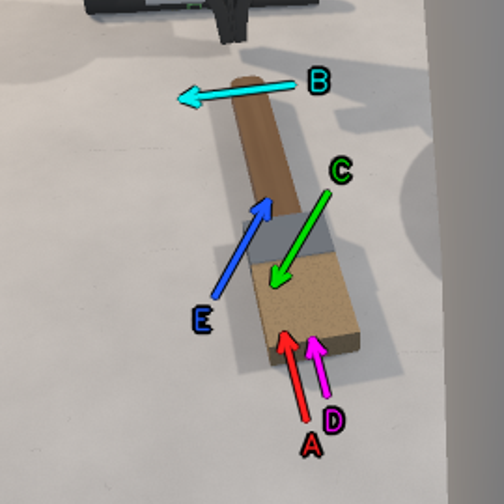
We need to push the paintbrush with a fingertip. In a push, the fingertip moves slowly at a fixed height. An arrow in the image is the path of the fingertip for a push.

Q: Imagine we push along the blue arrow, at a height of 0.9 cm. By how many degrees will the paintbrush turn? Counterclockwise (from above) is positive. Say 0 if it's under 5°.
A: 0
